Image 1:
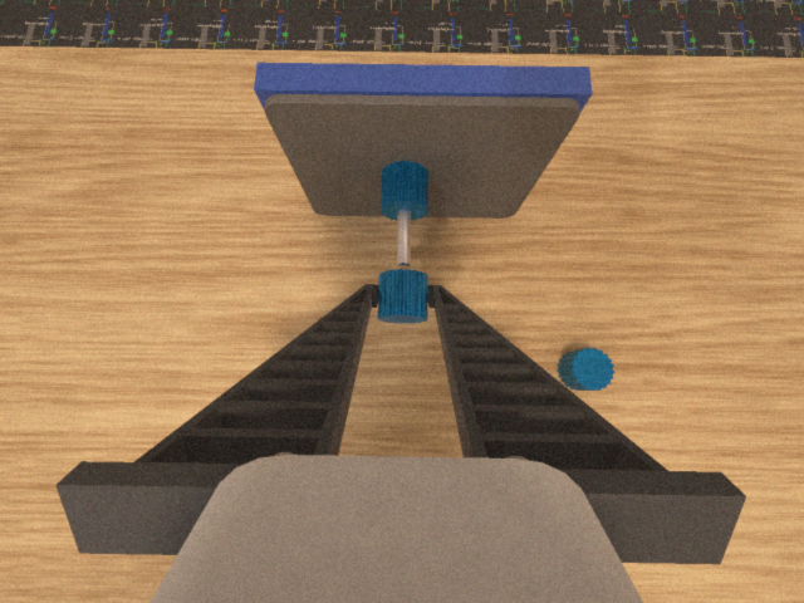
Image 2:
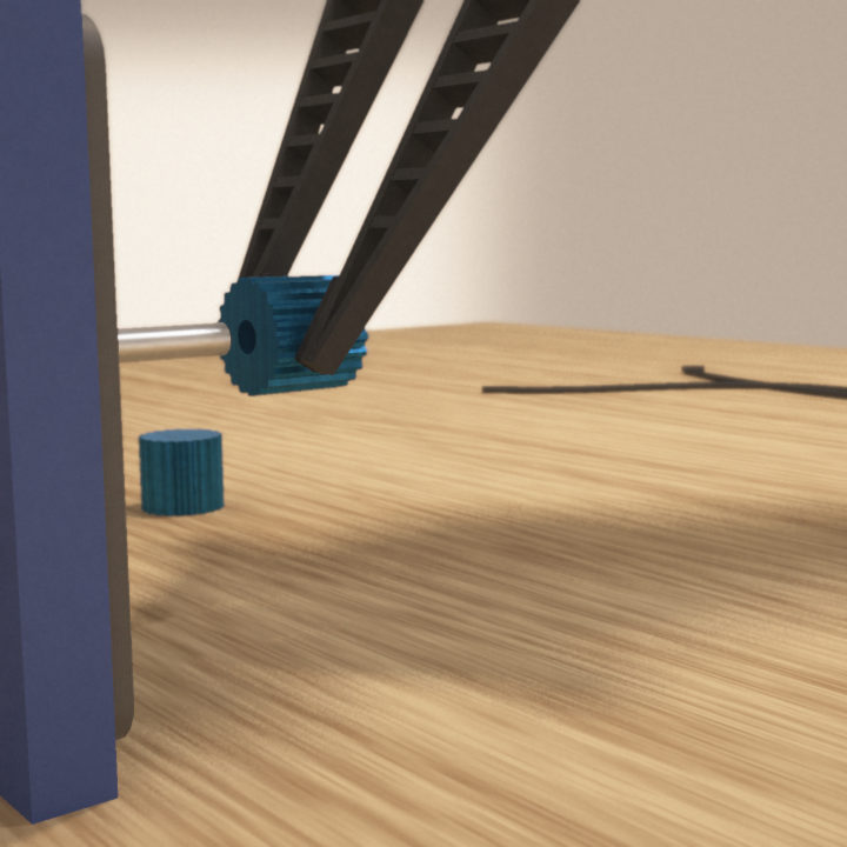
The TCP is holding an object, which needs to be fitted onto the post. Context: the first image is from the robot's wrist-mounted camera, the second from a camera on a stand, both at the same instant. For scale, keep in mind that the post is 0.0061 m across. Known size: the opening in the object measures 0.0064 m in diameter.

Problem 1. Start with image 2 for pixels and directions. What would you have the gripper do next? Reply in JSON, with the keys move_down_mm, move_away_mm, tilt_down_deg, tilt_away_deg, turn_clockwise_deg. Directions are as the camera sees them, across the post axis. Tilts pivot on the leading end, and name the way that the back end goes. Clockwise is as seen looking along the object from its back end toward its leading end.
{"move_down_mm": 0.0, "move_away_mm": 0.0, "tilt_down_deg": 0, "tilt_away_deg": 0, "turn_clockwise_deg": 0}
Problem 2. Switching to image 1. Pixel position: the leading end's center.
(403, 276)
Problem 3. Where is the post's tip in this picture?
(403, 266)
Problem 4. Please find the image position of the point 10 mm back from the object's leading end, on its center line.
(403, 297)
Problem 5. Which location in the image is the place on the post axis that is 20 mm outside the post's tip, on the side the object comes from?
(402, 310)
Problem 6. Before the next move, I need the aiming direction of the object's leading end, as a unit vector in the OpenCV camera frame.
[0.02, -0.98, 0.21]
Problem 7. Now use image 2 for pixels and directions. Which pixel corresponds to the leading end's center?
(246, 337)
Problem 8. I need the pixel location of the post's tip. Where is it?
(225, 338)
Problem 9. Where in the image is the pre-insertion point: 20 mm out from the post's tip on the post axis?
(316, 332)
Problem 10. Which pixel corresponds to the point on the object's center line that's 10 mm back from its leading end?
(292, 334)
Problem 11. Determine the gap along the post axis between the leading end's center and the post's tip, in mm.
4.5
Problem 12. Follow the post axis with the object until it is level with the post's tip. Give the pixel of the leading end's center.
(225, 338)
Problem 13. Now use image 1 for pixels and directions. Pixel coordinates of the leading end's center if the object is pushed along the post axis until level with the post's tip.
(403, 266)
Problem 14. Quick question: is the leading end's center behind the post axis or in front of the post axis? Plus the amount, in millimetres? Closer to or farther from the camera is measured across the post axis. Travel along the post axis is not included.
0.0 mm
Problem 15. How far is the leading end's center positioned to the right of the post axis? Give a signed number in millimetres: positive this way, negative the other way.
0.0
